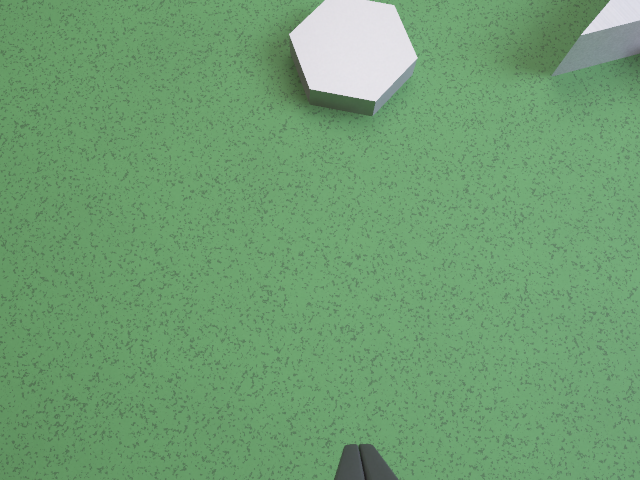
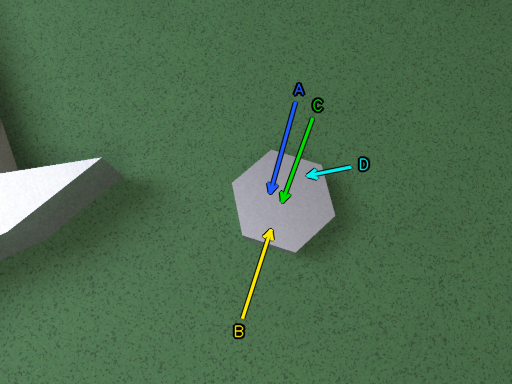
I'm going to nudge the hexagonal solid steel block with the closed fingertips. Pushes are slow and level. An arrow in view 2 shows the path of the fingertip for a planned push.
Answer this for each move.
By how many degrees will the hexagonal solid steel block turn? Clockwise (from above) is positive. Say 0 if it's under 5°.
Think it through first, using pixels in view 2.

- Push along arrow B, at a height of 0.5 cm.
Center of mass: (282, 202)
Path: (242, 317) to (270, 230)
Looking along the push, its line passes 0.1 cm left of the center of mass.
That leaves almost no lever to turn it.
Answer: 0
